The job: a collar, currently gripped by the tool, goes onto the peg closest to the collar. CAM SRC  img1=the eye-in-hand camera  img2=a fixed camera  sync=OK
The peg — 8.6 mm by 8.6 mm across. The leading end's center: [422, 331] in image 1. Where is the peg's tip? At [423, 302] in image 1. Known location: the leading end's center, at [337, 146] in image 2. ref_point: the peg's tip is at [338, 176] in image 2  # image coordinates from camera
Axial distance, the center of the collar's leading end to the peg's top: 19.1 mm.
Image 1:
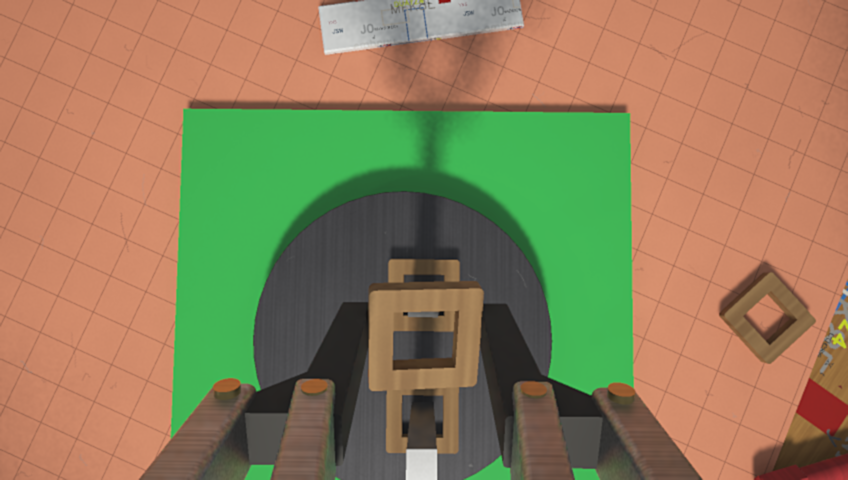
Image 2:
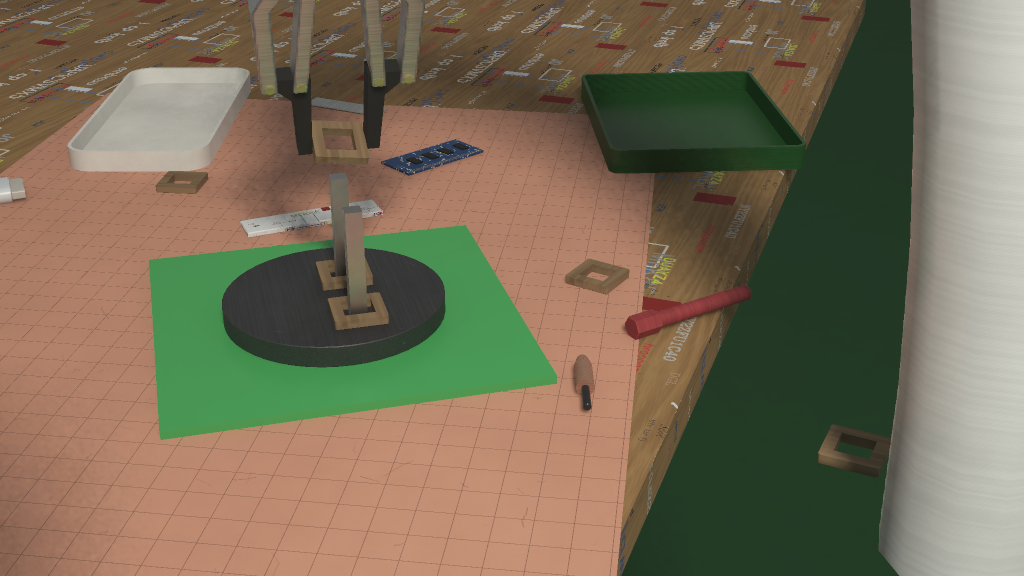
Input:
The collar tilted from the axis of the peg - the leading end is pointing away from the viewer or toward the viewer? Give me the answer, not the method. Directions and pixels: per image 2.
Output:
away

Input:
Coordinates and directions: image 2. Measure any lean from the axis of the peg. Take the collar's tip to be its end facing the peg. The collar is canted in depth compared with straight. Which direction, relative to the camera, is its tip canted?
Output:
Away from the camera

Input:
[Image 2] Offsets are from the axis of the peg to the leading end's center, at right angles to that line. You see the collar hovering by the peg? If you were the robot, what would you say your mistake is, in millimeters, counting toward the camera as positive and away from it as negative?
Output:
+6.4 mm

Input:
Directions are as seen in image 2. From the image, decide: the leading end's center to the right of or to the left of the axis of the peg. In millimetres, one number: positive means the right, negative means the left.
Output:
0.8

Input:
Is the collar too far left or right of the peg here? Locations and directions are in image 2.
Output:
right

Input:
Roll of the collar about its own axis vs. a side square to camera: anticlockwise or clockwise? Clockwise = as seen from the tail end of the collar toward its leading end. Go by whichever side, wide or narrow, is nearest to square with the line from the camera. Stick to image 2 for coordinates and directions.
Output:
anticlockwise

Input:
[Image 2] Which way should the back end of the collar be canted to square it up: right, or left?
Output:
It should be canted left.

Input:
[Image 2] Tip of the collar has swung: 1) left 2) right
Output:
1
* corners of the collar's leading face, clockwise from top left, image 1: [368, 282], [479, 280], [472, 375], [368, 380]
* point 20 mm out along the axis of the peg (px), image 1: [423, 305]
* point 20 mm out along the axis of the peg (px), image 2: [335, 140]
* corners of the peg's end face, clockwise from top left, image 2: [328, 174], [345, 172], [347, 178], [331, 180]
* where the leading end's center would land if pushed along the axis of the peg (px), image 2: [339, 180]
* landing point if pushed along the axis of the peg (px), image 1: [423, 324]
